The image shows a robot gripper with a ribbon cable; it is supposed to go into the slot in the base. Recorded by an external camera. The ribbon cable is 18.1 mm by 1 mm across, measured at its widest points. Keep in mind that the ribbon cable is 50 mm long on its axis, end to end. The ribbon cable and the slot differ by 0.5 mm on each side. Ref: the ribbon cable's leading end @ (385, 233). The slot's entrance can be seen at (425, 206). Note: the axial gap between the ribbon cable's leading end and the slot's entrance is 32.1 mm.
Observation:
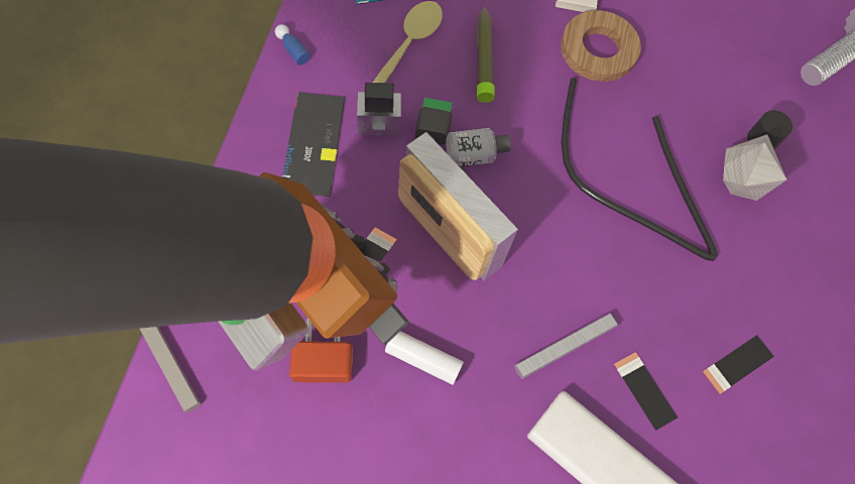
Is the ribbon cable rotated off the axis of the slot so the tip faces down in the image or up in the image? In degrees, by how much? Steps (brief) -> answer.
Tip at (385, 233)
10 mm back along its center line: (377, 244)
If it were straight, that would be at (374, 242)
The difference has a component of 4.0 px down in the image
At about 1.51 px/mm, that's 4.0 / 1.51 = 2.6 mm
Its rear end leans asin(2.6 / 10) = 15° that way, so its tip points up in the image
So: up, 15 degrees
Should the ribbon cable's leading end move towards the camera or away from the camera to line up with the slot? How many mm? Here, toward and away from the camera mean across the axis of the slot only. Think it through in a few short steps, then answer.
Tip at (385, 233), slot at (425, 206)
Gap along the axis ≈ 32.1 mm
Pushed straight in, it lands at (422, 206)
Its miss has a component of 2.5 px away from the camera
Scale that way ≈ 0.47 px/mm
Offset = 2.5 / 0.47 = 5.3 mm
So: towards, 5.3 mm
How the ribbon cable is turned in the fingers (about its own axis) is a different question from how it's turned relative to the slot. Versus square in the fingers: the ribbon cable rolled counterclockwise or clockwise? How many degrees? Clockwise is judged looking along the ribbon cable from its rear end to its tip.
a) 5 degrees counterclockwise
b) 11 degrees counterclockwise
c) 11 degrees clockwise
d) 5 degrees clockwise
b
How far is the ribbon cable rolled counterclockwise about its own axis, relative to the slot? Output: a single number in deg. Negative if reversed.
+11
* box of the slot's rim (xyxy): [416, 195, 434, 216]
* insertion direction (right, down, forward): [0.76, -0.57, 0.29]
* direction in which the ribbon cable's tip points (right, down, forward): [0.56, -0.76, 0.34]
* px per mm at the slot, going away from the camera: 0.5
